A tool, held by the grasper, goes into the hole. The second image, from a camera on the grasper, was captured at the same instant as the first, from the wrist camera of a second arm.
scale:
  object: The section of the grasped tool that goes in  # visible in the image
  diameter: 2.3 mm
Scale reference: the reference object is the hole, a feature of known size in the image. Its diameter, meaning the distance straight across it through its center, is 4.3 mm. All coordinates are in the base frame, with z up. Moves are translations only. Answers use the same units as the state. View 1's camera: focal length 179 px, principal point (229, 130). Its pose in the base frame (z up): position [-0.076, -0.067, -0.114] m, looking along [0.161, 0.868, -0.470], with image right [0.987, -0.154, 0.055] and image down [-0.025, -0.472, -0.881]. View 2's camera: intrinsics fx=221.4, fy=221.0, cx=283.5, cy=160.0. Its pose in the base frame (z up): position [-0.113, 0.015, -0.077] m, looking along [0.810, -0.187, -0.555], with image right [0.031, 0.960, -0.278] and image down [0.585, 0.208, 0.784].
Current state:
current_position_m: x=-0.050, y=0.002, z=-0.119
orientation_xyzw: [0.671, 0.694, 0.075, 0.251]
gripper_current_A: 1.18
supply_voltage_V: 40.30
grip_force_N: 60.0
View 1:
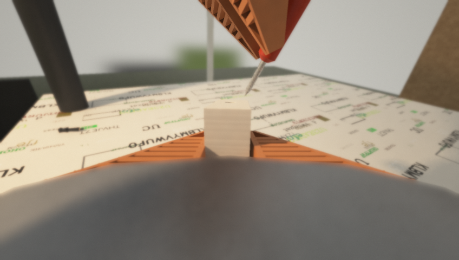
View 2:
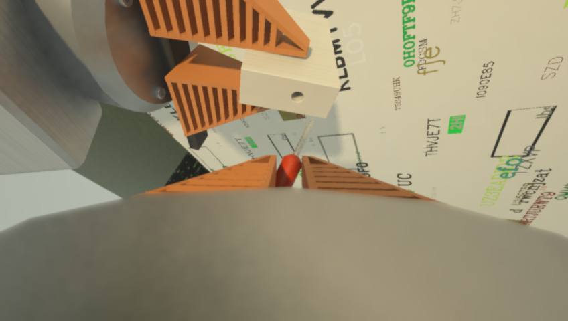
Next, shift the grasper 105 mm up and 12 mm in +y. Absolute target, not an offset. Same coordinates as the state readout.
x=-0.050, y=0.014, z=-0.014
